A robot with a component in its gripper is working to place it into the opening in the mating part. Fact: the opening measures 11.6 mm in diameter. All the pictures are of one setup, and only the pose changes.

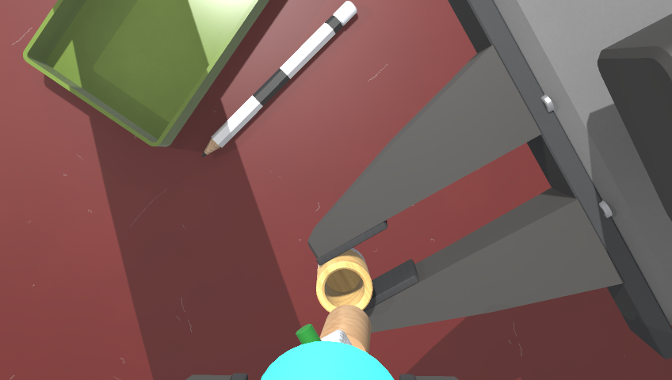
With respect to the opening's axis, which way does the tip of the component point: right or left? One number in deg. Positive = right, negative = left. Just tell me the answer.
7
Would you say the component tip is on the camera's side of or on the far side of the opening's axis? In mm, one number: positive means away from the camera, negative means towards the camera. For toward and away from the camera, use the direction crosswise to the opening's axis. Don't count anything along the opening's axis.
1.6
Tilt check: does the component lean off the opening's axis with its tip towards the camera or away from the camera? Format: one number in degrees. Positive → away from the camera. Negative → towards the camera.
1
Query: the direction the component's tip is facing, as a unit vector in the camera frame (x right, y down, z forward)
[0.10, -0.09, 0.99]

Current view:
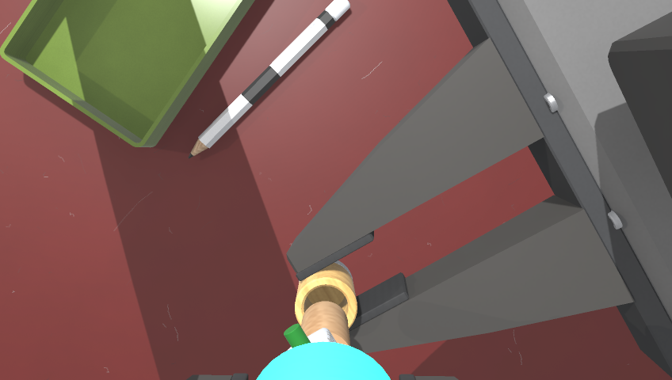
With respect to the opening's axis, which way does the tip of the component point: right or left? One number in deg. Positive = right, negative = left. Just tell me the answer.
0
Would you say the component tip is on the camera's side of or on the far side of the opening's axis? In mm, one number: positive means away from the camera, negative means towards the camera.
-0.1
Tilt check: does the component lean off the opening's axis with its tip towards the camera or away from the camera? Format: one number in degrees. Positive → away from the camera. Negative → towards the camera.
0
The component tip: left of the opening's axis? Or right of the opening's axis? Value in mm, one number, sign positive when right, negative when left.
-0.3
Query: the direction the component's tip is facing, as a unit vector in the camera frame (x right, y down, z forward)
[-0.02, -0.11, 0.99]

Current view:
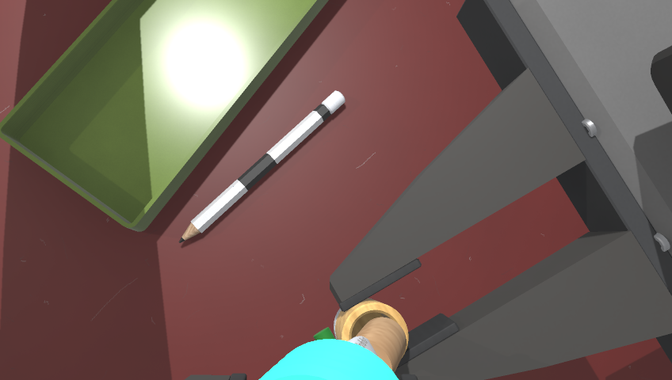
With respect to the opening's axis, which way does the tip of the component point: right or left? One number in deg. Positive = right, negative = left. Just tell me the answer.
21
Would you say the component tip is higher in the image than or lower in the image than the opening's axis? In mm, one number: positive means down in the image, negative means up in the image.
0.3
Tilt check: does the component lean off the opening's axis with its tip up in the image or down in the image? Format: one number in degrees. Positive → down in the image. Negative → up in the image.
-9
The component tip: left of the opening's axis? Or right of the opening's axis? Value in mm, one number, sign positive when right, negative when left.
1.6
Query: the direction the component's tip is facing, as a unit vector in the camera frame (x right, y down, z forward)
[0.27, -0.02, 0.96]

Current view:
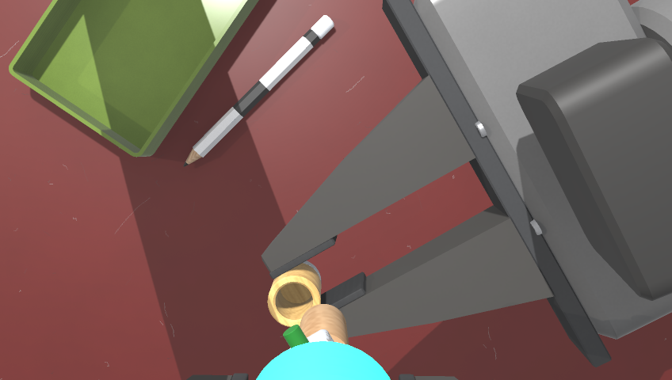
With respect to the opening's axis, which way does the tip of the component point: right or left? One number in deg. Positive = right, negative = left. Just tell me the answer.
0
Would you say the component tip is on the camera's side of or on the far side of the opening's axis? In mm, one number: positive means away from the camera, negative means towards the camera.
-6.4
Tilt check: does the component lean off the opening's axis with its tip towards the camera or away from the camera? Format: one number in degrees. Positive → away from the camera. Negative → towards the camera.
0
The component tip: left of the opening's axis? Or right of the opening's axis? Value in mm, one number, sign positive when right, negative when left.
8.5
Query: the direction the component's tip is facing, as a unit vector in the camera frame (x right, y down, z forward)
[-0.02, -0.09, 1.00]

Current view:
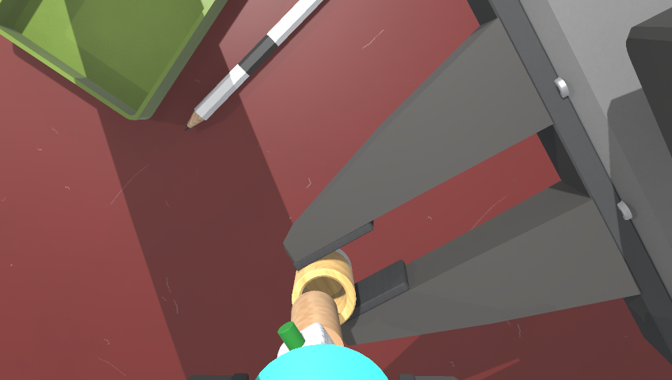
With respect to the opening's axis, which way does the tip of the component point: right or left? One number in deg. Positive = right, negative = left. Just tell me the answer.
-3
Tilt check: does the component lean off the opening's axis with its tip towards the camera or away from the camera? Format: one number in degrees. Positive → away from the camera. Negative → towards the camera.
0
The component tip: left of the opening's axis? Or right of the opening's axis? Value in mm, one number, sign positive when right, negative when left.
-2.2
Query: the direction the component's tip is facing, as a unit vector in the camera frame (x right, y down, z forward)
[-0.06, -0.17, 0.98]

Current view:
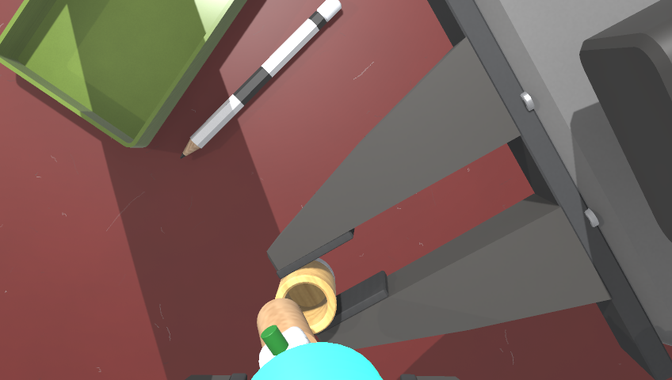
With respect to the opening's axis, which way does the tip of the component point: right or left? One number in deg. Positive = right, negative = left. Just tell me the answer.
-13
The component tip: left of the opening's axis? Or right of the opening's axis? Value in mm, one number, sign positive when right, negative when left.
-5.5
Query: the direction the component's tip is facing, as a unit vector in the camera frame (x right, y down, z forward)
[-0.23, -0.13, 0.96]

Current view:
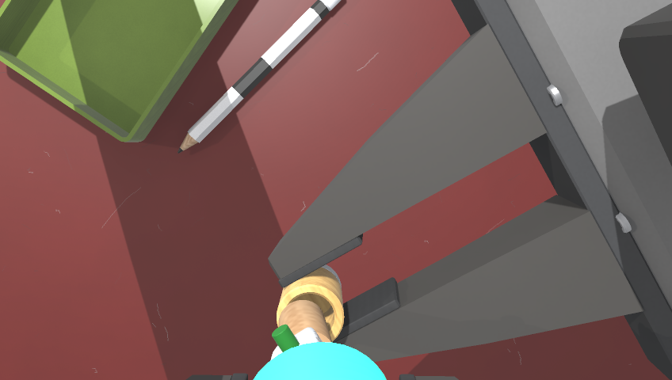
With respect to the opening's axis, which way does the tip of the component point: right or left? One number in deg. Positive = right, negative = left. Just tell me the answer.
-6
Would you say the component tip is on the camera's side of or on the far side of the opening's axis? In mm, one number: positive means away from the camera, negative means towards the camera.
0.7
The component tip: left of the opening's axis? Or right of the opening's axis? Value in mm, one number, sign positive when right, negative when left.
-1.9
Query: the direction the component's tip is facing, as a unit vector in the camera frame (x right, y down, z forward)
[-0.13, -0.12, 0.98]

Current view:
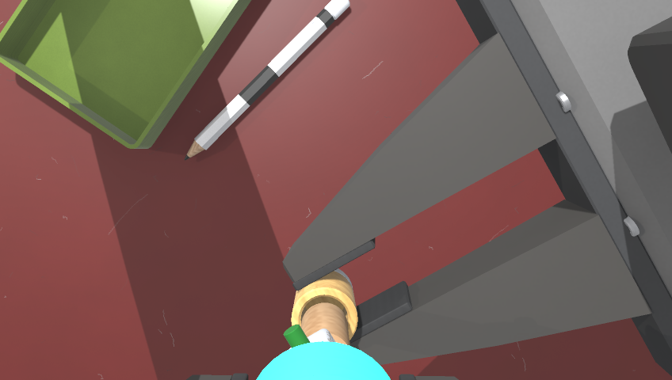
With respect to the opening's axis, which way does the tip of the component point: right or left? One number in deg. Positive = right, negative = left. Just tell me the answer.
0
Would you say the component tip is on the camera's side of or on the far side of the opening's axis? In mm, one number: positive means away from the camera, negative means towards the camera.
0.0
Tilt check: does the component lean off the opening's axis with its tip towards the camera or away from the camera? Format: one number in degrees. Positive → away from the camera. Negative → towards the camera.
0
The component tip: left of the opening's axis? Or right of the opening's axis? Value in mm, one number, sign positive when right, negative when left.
0.0
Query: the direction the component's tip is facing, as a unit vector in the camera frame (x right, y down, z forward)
[-0.02, -0.10, 1.00]
